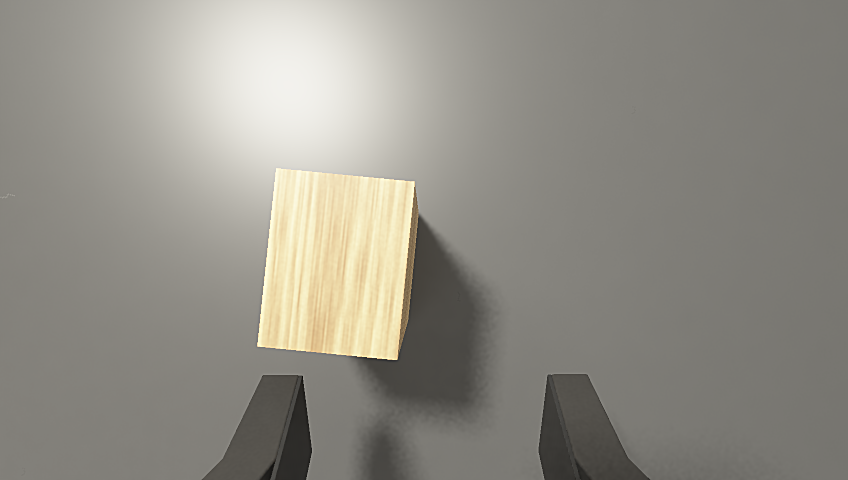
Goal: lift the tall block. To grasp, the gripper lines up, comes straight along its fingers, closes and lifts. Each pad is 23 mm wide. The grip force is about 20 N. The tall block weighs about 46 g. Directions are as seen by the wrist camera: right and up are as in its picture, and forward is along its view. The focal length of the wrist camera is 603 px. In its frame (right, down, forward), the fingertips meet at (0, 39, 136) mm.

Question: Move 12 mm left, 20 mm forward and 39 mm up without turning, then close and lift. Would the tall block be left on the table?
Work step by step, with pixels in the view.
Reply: Open fingertips: (275, 239) and (479, 239)
Their height above the table: 41 mm
Way in: clear.
The fingers overlap it by 45 mm from their tips.
Width at the pads: 27 mm
Once gripped, the pads press on it head-on.
Weight: about 46 g
Center of mass: (358, 262)
The pads can hold that.
Answer: No.
